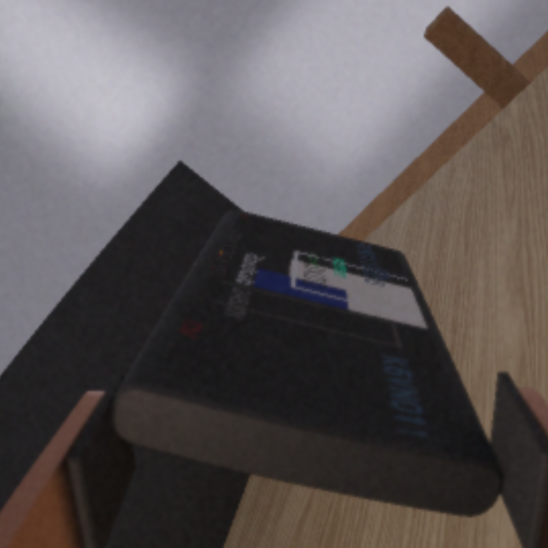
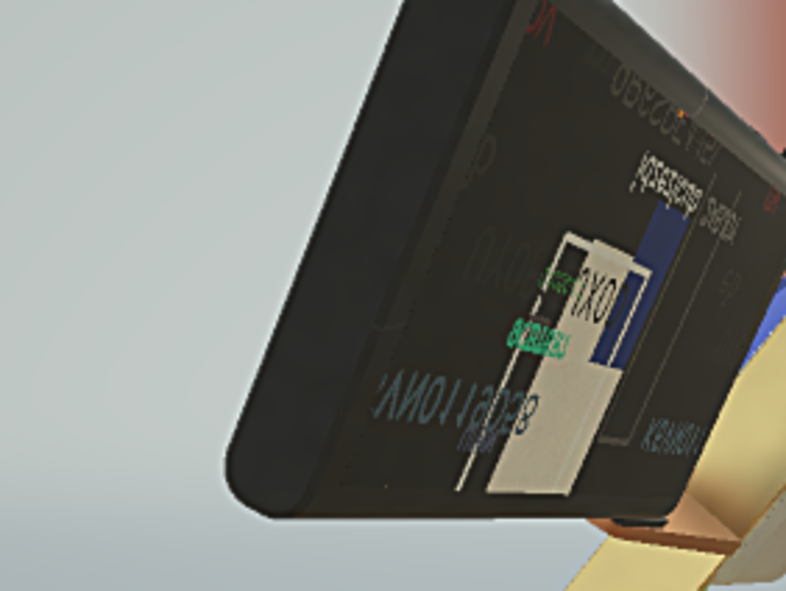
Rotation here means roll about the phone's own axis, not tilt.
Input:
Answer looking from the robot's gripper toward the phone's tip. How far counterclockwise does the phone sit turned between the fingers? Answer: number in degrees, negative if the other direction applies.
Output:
-14.9

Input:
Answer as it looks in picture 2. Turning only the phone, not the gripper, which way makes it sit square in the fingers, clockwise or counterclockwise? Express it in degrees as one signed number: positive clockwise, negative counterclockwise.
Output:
14.9
